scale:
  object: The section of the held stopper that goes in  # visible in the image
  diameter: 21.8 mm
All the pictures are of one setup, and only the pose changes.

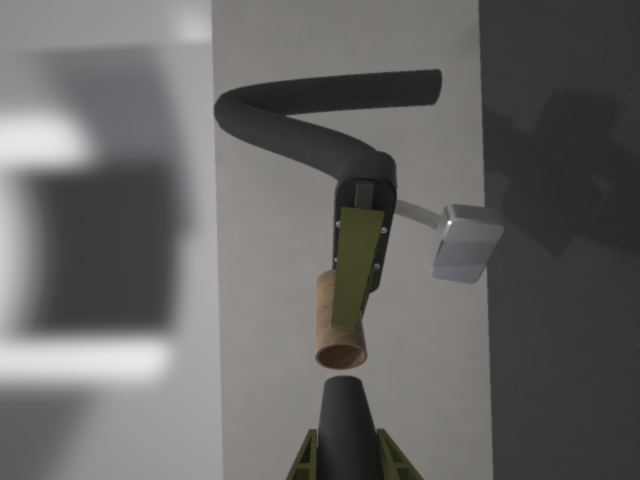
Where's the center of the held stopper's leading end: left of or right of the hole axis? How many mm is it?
0.0 mm
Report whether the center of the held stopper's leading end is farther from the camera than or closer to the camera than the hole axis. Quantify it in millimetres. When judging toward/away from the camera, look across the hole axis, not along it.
0.0 mm

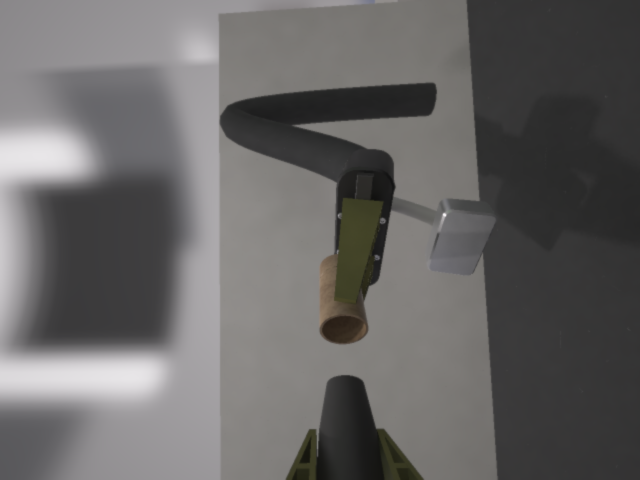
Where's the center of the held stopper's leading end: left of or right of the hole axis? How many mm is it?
1.6 mm left
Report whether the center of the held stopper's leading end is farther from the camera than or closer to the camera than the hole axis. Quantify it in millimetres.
5.4 mm farther

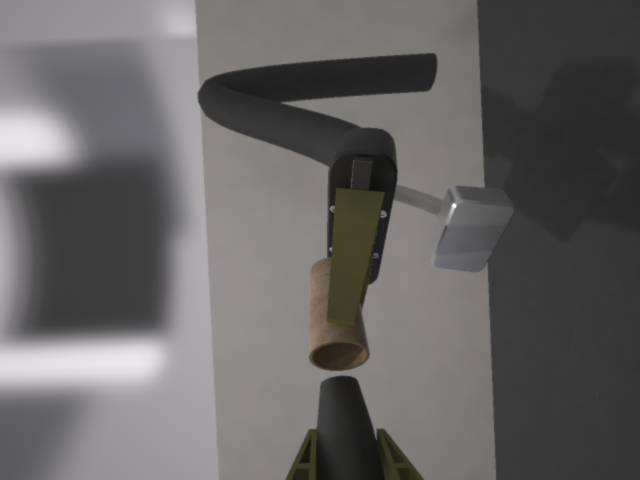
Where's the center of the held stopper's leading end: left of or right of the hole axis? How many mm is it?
1.1 mm left
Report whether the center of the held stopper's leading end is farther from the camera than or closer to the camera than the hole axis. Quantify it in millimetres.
15.6 mm farther

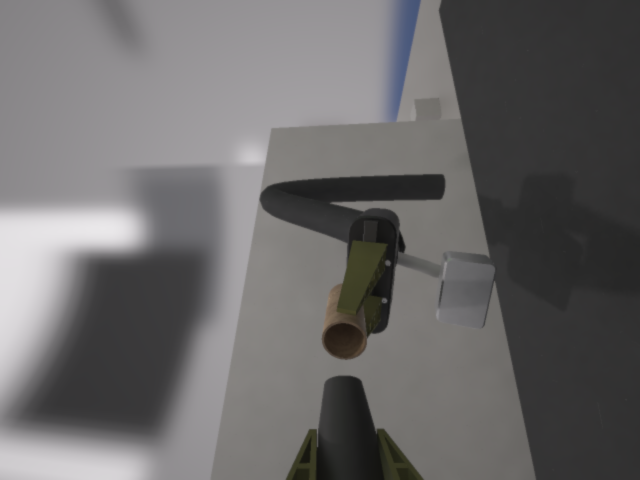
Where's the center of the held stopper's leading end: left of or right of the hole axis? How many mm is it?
0.1 mm right
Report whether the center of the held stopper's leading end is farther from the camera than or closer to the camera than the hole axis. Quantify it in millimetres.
0.1 mm closer

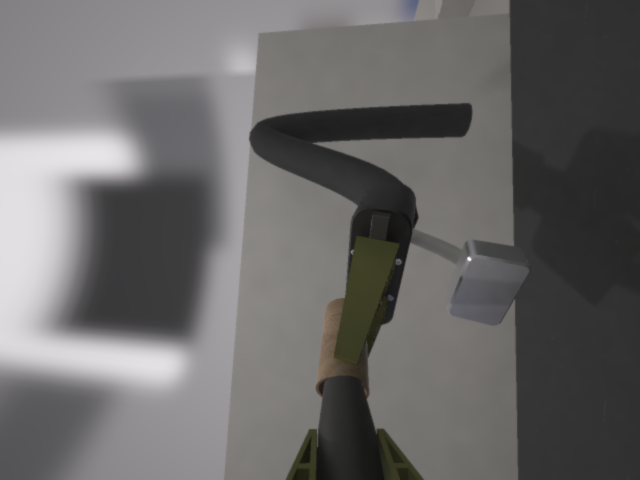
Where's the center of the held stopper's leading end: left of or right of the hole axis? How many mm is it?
0.3 mm right
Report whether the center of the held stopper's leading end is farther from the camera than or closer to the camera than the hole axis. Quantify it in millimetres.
9.4 mm closer

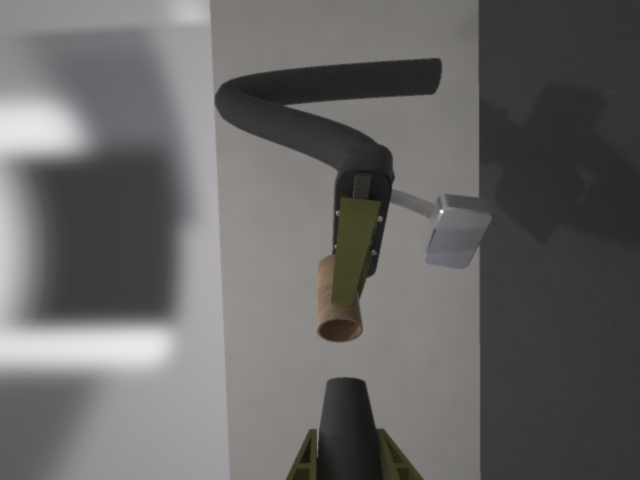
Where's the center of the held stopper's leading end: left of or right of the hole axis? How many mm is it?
1.0 mm right
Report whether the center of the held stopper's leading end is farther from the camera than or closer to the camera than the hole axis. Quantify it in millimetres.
8.6 mm closer
